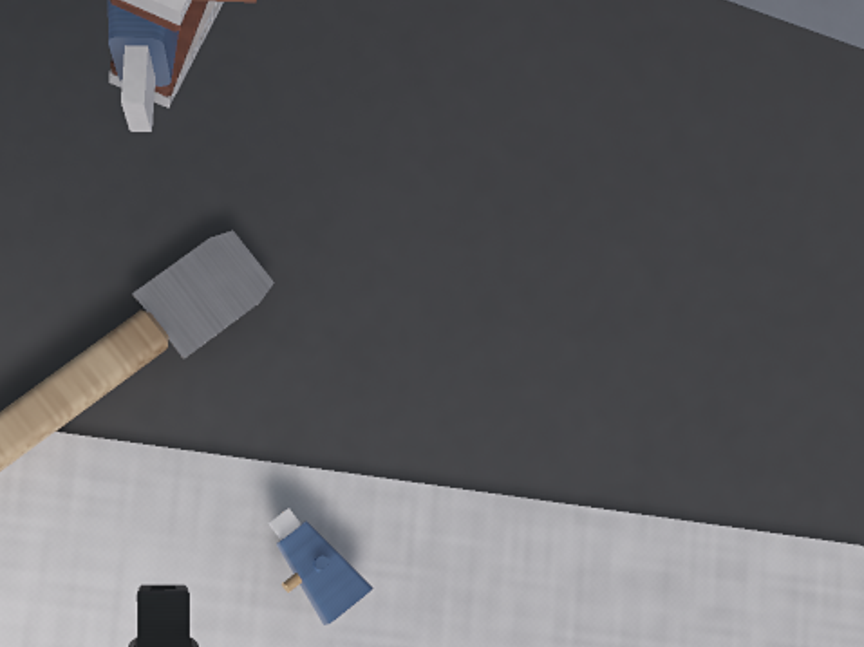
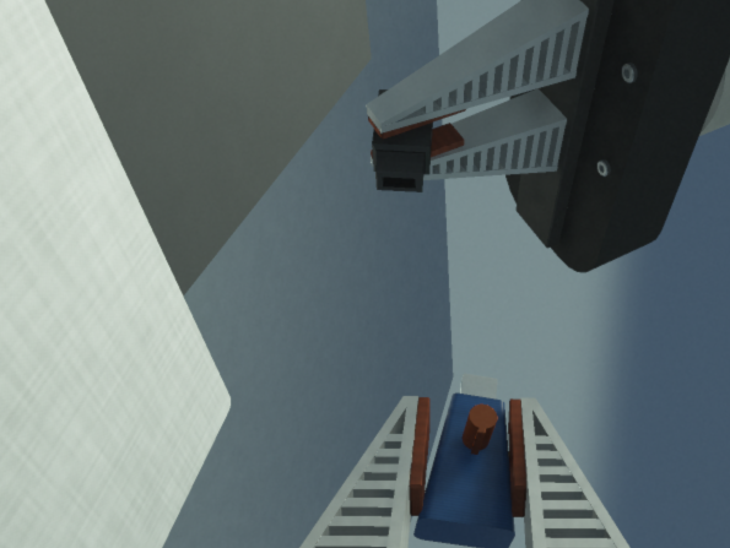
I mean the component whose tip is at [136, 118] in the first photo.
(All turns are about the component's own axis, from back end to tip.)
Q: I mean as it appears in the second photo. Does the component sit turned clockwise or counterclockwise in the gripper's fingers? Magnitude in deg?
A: clockwise, 9°
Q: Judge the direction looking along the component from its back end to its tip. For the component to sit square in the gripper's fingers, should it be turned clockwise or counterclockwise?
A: counterclockwise
